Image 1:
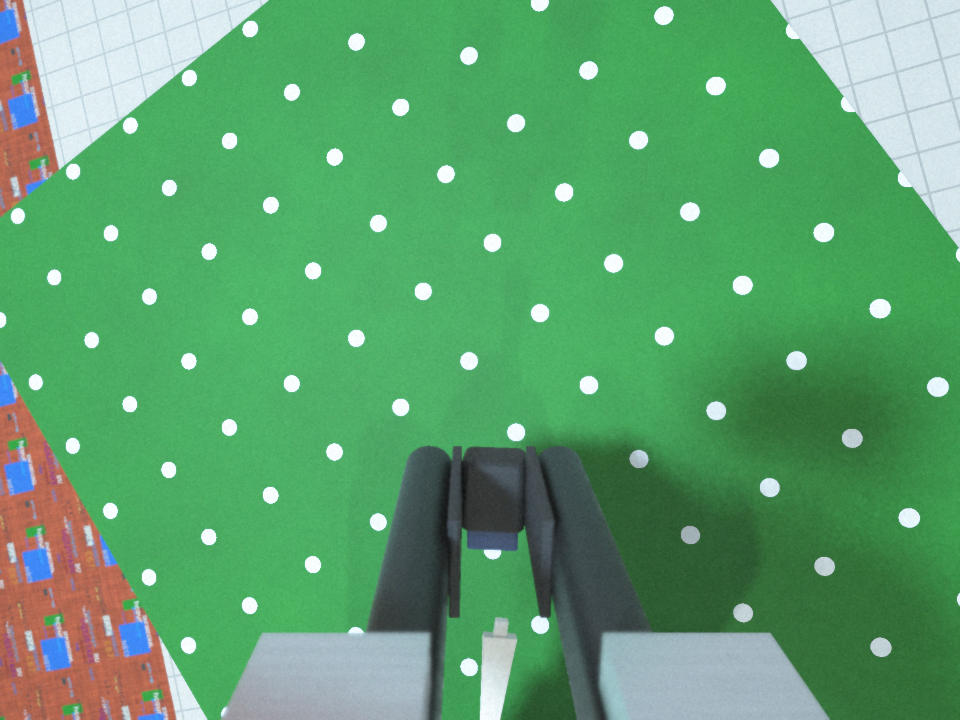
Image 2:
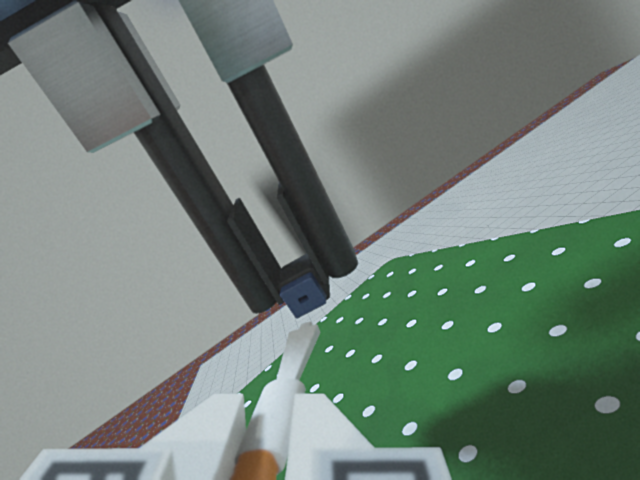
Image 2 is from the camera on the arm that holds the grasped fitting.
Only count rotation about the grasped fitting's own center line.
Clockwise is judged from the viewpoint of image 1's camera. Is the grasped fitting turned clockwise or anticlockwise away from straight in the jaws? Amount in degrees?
20.3° clockwise
